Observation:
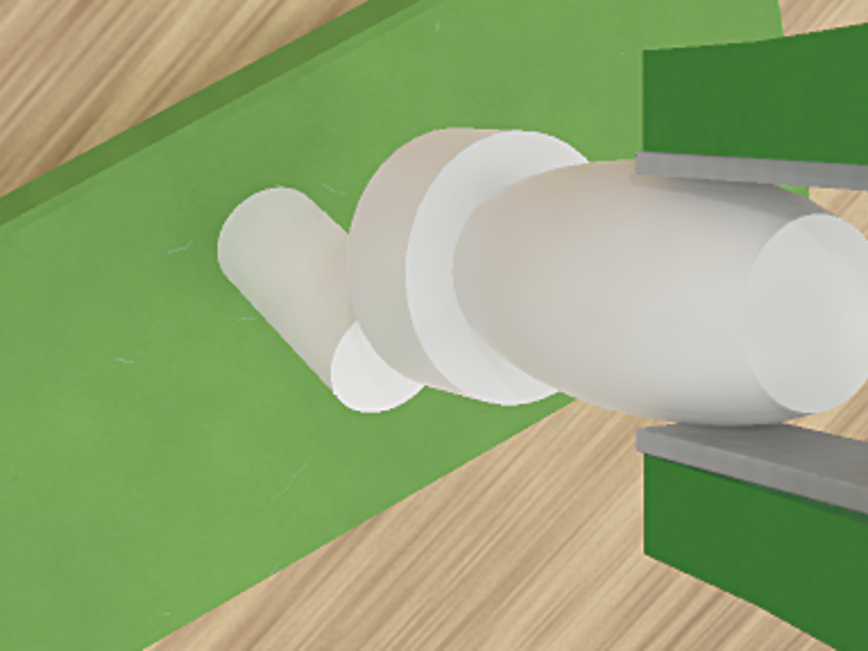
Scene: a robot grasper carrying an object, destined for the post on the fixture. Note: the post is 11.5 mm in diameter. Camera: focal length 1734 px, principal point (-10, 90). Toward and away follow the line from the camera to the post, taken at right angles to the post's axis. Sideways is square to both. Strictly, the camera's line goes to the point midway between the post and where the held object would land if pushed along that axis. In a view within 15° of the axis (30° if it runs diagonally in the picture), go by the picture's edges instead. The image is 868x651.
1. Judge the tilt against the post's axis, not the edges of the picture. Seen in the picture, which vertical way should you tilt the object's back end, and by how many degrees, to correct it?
Down, 19.0°
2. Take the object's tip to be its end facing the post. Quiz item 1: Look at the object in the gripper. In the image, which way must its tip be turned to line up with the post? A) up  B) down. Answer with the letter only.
A
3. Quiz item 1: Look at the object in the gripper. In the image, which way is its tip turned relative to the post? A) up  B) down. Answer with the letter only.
B
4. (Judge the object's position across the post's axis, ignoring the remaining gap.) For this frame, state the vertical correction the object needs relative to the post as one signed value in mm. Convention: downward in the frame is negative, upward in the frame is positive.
-10 mm
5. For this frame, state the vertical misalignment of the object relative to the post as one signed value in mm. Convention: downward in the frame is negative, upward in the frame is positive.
+10 mm
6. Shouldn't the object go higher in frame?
No
